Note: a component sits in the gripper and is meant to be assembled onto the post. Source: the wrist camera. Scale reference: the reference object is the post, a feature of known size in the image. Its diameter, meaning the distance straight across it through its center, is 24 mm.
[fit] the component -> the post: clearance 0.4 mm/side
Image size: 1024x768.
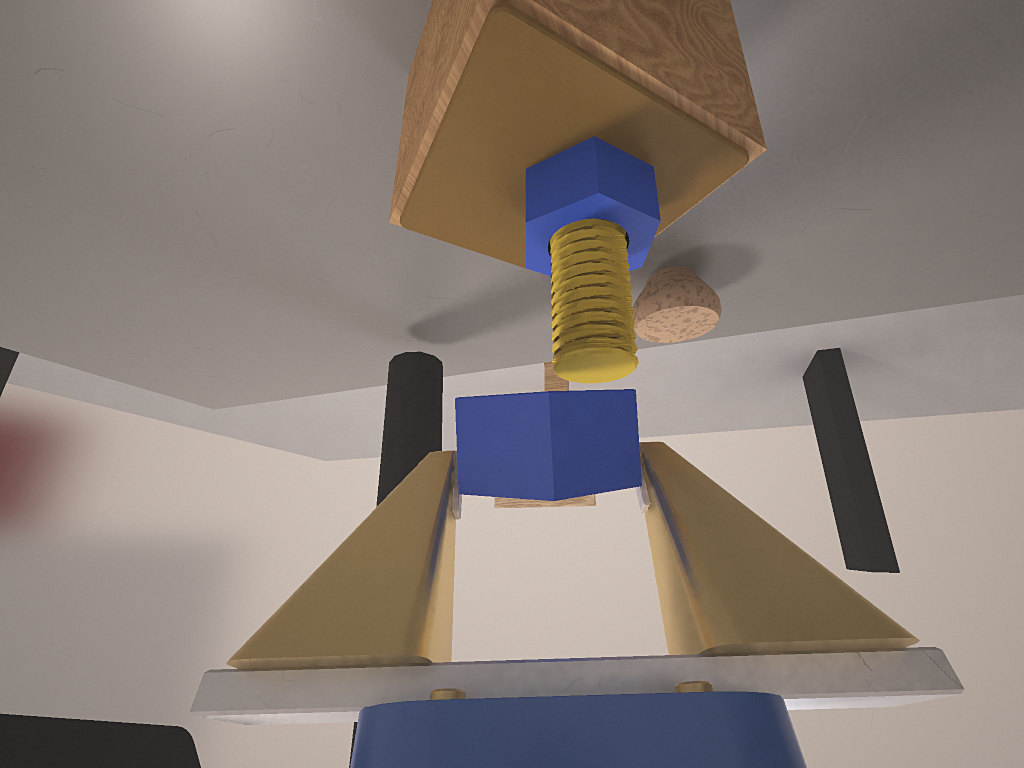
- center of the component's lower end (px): (542, 394)
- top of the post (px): (594, 369)
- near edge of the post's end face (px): (596, 353)
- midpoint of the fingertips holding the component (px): (545, 450)
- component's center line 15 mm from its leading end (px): (545, 458)
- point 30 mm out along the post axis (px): (601, 479)
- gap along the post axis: 12.6 mm
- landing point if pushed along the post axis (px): (541, 346)
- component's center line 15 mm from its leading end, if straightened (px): (543, 457)
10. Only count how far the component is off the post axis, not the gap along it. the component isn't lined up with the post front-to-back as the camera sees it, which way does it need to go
back, away from the camera
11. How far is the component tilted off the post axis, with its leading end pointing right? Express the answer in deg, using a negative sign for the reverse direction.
-1.0
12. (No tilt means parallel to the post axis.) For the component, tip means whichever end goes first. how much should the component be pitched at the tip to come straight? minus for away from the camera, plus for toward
-17.5°
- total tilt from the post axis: 17.6°
